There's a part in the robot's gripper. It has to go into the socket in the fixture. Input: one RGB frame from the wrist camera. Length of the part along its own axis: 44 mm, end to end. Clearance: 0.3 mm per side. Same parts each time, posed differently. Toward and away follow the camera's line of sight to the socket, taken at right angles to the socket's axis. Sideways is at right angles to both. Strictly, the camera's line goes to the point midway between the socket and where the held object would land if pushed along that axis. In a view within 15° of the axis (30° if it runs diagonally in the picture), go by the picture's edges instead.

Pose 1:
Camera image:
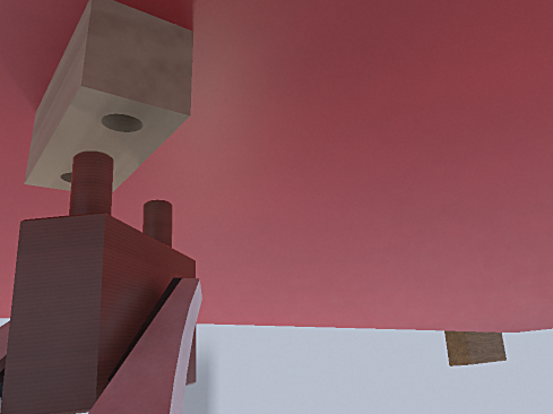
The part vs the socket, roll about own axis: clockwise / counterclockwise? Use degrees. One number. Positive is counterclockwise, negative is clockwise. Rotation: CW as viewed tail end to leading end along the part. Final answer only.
41
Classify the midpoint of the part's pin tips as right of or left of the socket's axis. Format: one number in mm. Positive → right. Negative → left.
7.0
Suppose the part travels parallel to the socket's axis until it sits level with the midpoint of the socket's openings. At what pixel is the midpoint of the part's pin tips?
(132, 161)
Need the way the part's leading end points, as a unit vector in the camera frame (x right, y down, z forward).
[-0.10, -0.95, 0.30]

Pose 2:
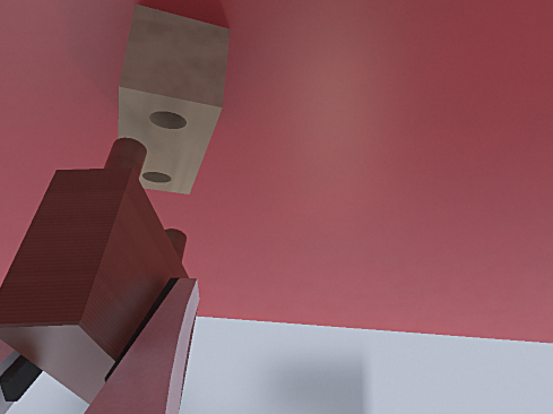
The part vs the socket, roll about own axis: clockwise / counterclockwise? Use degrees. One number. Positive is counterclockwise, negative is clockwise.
24
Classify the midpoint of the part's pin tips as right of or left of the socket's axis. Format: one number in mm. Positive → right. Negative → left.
-0.2
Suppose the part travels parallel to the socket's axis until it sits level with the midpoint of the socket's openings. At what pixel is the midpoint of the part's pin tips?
(159, 160)
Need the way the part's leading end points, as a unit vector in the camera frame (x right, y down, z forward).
[-0.04, -0.76, 0.65]

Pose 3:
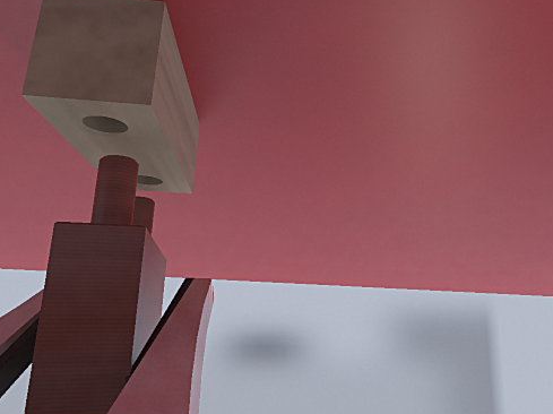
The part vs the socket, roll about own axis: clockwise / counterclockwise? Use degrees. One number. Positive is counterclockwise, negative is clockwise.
-6
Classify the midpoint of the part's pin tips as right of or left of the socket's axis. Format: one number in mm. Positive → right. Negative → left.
1.2
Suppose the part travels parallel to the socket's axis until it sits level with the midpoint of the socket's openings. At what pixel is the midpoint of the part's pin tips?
(133, 168)
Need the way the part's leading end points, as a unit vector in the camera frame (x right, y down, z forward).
[0.00, -0.97, 0.26]

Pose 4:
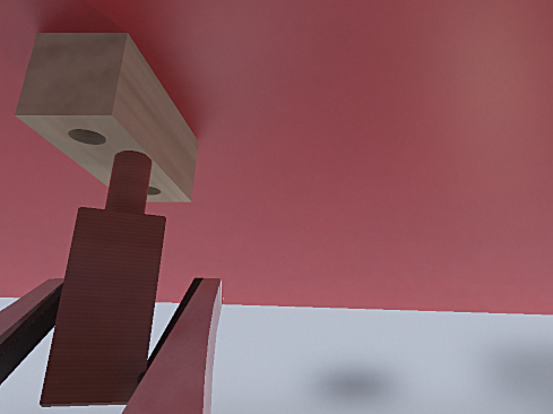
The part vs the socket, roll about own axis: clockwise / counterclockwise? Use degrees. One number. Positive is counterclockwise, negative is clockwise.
-25
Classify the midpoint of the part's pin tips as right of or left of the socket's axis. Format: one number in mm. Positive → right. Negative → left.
2.7
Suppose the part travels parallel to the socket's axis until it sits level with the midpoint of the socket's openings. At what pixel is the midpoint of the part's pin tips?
(135, 154)
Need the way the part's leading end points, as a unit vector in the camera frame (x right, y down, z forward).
[0.00, -0.94, 0.35]

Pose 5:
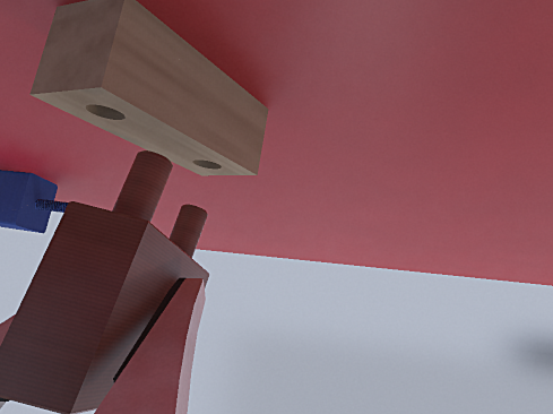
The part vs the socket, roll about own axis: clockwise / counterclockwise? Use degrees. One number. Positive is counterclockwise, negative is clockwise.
-25
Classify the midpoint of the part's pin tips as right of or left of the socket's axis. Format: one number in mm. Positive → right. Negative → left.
5.3
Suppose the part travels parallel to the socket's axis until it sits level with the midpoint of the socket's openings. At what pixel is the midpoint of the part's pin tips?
(187, 143)
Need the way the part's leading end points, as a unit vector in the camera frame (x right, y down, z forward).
[0.24, -0.91, 0.34]

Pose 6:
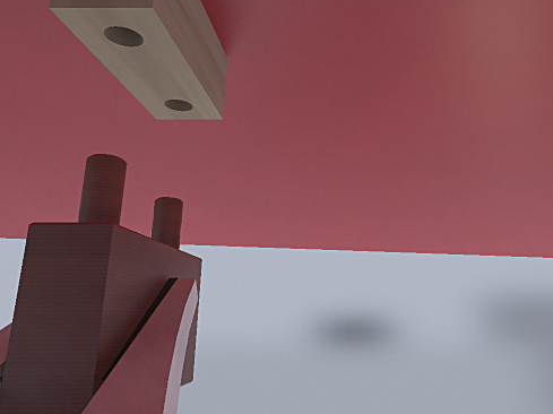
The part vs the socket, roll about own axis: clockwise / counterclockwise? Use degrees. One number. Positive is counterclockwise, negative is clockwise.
0
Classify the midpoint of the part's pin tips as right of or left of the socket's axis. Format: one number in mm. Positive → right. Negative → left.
0.0
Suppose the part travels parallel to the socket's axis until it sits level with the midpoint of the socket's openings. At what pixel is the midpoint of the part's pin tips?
(155, 75)
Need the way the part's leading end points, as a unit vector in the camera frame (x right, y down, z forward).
[0.00, -0.97, 0.26]

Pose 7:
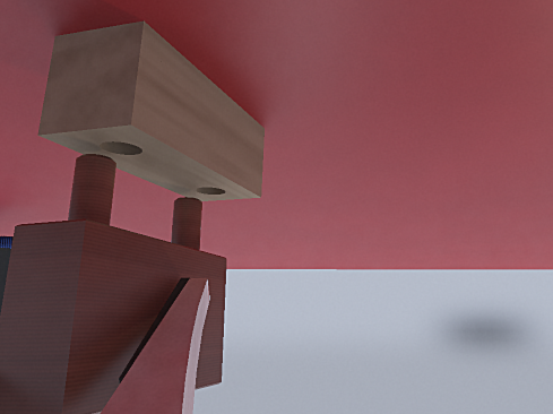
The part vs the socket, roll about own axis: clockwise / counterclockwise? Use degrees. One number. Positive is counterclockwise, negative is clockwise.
-2
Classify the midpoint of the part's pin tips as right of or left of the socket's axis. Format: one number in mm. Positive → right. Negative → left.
-4.5
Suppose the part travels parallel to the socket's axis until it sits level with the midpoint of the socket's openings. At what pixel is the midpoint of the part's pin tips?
(150, 174)
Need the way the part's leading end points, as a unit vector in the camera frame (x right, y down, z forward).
[-0.02, -0.96, 0.27]

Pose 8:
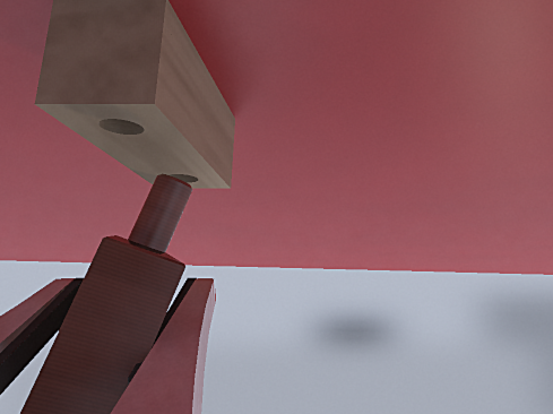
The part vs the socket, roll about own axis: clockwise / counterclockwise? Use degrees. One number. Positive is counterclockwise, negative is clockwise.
-25
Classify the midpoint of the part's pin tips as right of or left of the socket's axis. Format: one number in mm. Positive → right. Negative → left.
3.3
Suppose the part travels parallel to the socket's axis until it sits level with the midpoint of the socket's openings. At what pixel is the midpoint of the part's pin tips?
(172, 165)
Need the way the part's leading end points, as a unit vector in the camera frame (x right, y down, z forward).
[0.33, -0.92, 0.23]
